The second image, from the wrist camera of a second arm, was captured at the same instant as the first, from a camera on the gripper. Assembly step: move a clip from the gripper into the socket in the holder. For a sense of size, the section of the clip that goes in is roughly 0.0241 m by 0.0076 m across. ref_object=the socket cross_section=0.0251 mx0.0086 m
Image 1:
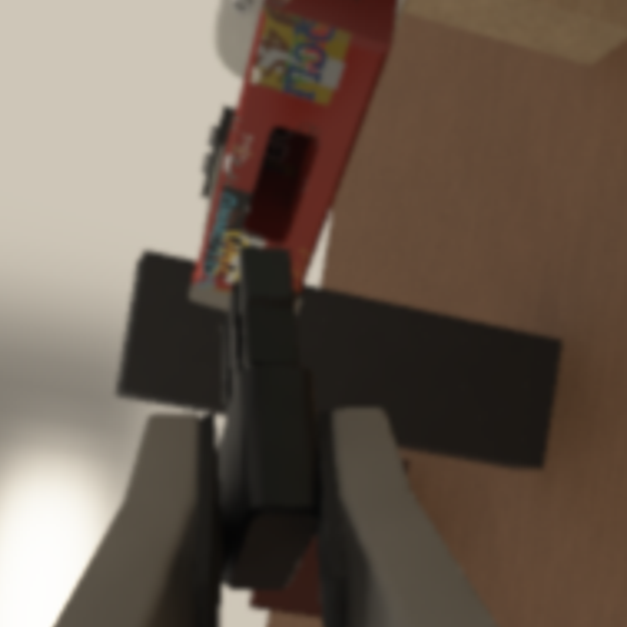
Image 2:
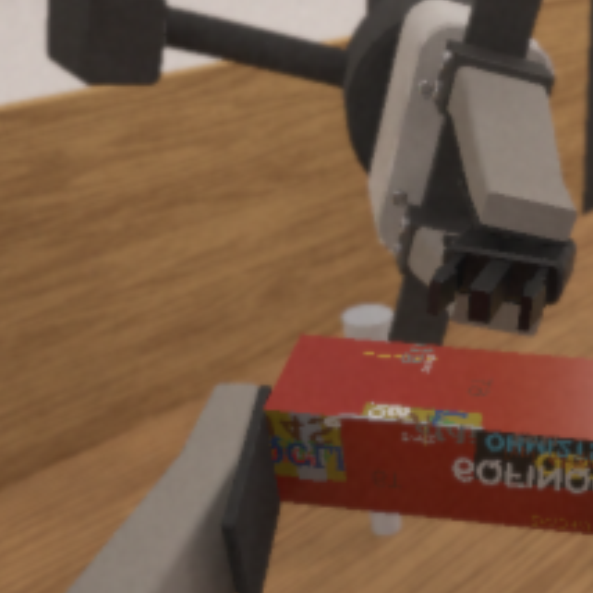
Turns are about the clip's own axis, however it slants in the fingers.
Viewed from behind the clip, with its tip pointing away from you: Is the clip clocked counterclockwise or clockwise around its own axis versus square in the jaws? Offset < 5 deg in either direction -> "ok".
clockwise

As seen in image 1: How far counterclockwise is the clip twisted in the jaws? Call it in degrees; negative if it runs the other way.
-10

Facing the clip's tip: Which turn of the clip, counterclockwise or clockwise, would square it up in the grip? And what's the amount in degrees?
10 deg clockwise
